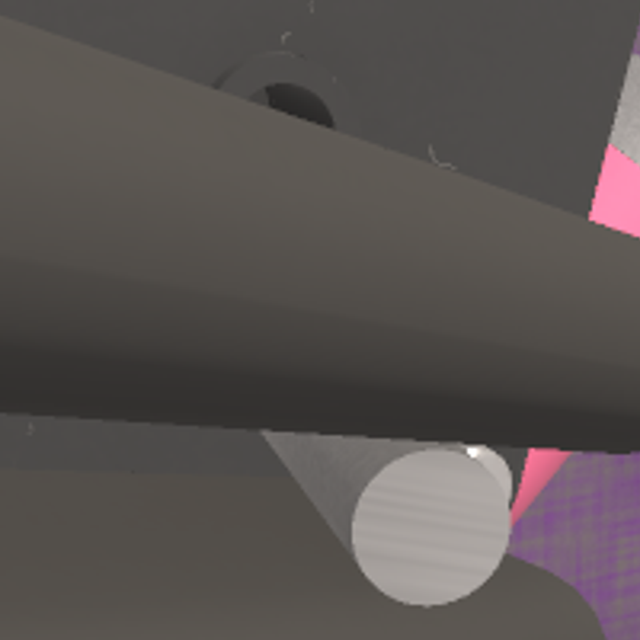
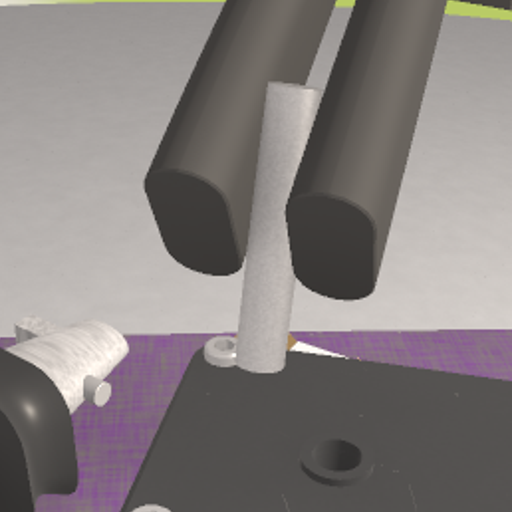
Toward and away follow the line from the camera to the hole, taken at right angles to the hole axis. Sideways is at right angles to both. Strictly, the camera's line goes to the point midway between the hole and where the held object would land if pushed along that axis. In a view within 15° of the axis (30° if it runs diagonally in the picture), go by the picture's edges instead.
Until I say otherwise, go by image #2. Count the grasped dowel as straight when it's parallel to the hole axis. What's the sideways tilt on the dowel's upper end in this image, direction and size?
Right, 3°

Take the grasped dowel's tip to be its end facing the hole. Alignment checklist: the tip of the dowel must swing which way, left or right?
right

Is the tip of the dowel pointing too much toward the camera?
Yes

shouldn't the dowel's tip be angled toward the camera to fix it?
no

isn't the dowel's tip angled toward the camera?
yes

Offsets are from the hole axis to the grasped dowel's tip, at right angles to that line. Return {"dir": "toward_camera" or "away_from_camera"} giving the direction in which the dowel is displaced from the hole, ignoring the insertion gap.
{"dir": "away_from_camera"}

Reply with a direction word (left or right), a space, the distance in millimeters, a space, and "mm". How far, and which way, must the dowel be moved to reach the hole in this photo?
right 11.6 mm

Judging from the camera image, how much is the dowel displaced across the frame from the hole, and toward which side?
11.6 mm toward the left
